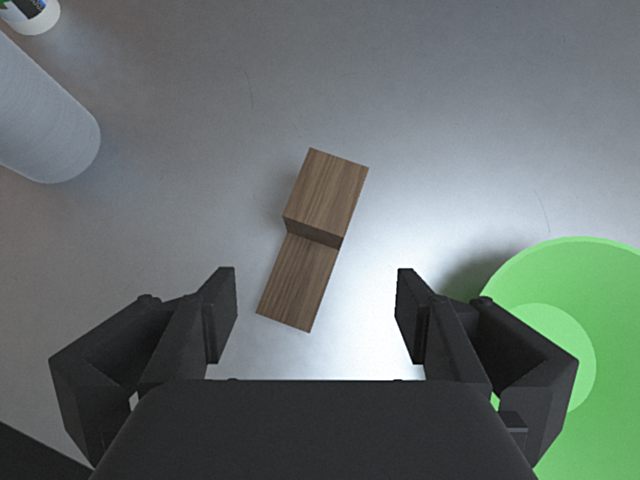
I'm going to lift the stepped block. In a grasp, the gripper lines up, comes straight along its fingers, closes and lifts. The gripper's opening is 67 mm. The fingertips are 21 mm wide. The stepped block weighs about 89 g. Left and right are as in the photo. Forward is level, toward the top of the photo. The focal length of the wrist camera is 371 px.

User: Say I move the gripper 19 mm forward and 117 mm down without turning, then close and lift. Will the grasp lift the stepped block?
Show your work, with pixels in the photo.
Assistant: Open fingertips: (271, 278) and (361, 278)
Their height above the table: 10 mm
Way in: a finger hits the stepped block at (269, 295).
Answer: No.

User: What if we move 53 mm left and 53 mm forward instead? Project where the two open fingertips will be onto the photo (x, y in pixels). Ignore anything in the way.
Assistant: (125, 172) and (274, 174)

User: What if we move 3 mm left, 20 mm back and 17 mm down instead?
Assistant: (236, 338) and (382, 339)
